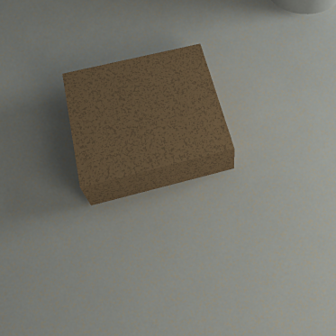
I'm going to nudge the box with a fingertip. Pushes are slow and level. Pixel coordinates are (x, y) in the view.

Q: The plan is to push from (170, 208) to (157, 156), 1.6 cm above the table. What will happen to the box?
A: It slides along with almost no turn.
